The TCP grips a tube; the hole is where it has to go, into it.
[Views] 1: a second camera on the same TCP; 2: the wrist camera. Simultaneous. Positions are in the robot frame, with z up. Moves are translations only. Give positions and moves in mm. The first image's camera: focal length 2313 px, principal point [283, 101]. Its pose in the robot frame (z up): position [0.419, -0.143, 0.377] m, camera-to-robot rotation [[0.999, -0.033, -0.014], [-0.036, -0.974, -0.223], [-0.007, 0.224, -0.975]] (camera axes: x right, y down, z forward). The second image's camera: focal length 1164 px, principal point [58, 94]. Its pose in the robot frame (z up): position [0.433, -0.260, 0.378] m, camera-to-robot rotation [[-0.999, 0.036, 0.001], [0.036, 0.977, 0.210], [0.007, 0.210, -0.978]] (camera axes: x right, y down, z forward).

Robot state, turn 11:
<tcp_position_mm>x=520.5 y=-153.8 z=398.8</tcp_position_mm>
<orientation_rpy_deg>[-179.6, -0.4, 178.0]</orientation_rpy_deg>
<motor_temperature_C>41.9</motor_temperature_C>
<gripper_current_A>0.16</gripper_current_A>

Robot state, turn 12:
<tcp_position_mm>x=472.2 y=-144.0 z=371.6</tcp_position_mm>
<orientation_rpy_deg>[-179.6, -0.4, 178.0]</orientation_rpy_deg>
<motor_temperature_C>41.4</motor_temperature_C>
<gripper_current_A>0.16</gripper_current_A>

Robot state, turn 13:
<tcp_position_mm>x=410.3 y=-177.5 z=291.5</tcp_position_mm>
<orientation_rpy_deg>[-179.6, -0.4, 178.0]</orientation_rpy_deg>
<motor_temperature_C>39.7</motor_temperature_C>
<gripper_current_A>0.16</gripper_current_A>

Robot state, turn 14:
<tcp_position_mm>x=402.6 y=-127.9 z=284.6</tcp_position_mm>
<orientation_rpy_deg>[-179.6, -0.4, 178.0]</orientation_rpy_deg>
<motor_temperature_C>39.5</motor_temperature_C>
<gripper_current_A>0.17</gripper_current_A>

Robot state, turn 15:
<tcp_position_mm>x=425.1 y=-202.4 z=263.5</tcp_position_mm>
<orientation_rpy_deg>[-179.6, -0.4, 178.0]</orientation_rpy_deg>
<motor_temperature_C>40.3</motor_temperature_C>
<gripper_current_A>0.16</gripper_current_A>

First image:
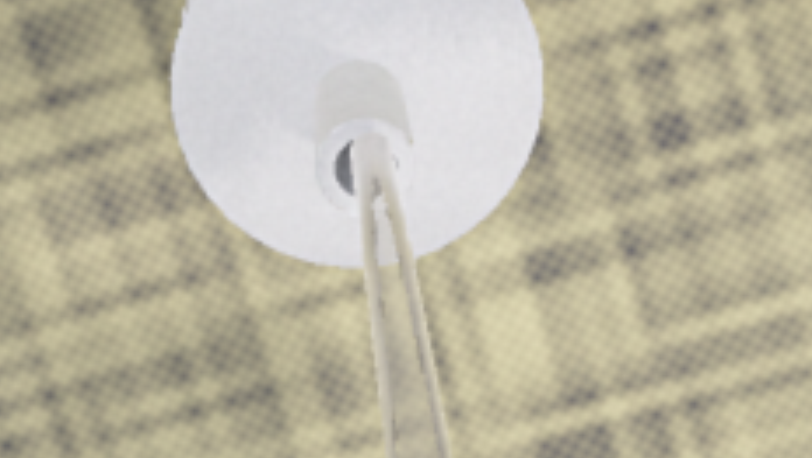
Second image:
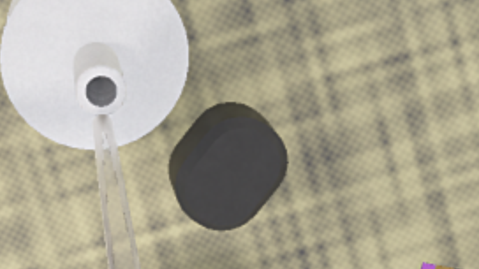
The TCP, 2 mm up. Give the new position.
x=425.1 y=-202.4 z=265.5

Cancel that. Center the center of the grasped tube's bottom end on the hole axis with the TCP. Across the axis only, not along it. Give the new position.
x=424.7 y=-207.0 z=263.5
